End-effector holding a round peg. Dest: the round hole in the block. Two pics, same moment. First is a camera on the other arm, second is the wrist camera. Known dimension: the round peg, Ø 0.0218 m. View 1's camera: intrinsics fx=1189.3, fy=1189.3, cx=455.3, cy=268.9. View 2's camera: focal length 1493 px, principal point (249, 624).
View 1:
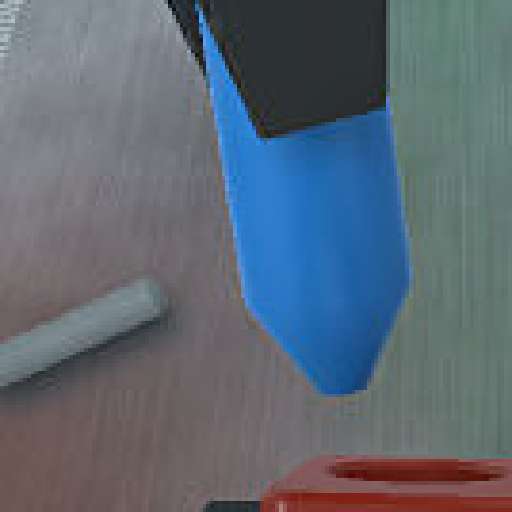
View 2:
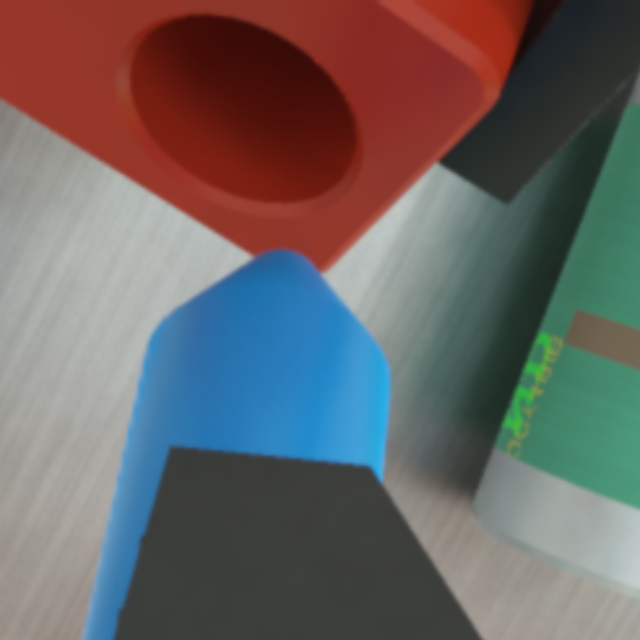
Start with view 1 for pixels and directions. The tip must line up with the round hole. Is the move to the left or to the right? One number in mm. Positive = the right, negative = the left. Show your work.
Tip at (343, 387), round hole at (417, 470)
Gap along the axis ≈ 10.2 mm
Pushed straight in, it lands at (342, 466)
Its miss has a component of 75.9 px to the left
Scale that way ≈ 7.76 px/mm
Offset = 75.9 / 7.76 = 9.8 mm
Answer: 9.8
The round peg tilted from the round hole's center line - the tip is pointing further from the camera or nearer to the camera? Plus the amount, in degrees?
further, 12 deg
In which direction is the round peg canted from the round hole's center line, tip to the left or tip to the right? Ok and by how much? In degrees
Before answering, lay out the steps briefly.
Tip at (343, 387)
30 mm back along its center line: (310, 160)
If it were straight, that would be at (349, 159)
The difference has a component of 36.6 px to the left
At about 7.79 px/mm, that's 36.6 / 7.79 = 4.7 mm
Its rear end leans asin(4.7 / 30) = 9° that way, so its tip points to the right
Answer: right, 9 deg
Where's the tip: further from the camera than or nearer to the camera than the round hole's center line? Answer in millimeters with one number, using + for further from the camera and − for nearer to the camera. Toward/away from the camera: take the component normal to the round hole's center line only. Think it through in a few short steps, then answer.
View 1: tip at (343, 387), round hole at (417, 470)
View 2: tip at (282, 275), round hole at (238, 122)
Let g be the gap along the axis, d the offset away from view 1's camera, and s the offset to the right in view 1
s ≈ -9.8 mm
In view 1 it looks 10.5 mm out along the axis: 0.99 g + 0.12 d = 10.5
In view 2 it looks 10.2 mm out along the axis: 0.76 g + 0.65 d - 0.01 s = 10.2
Solving: g = 10.2 mm, d = 3.7 mm
Answer: 3.7
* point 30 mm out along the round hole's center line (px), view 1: (422, 236)
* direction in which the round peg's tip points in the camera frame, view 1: [0.12, 0.98, 0.17]
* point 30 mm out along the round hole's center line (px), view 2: (116, 377)
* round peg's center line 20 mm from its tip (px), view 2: (257, 439)
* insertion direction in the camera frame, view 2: [0.34, -0.85, 0.40]
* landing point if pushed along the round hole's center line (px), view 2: (317, 195)
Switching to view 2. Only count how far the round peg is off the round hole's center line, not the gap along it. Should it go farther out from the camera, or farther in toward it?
Farther in toward the camera, 4.2 mm.
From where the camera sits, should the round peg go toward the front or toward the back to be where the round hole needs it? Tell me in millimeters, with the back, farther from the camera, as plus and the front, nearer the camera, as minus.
-4.2 mm
